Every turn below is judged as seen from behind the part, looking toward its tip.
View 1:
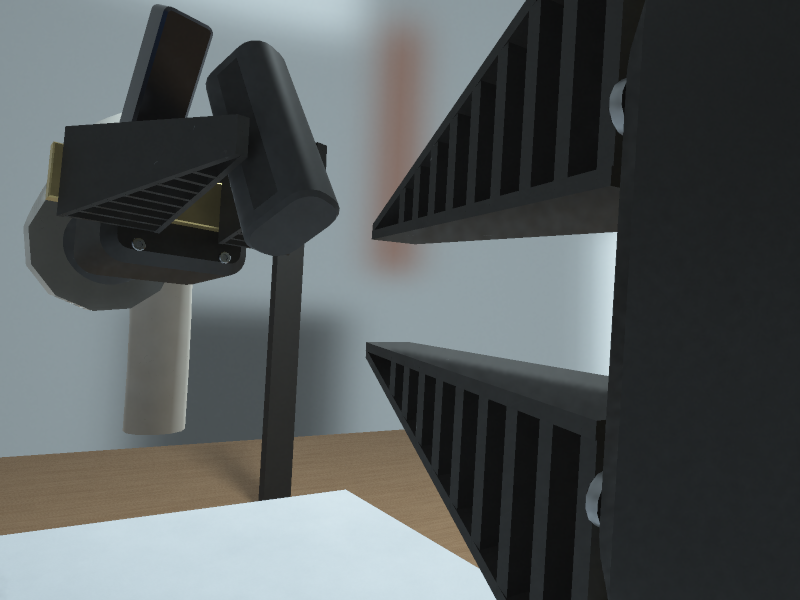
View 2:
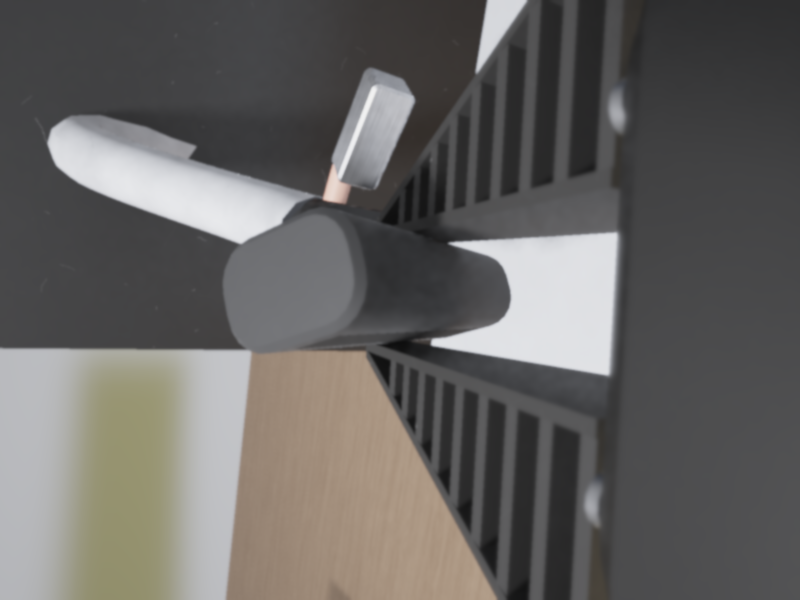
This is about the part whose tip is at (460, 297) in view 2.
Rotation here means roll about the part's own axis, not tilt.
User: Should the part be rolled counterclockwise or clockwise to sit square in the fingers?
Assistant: Clockwise
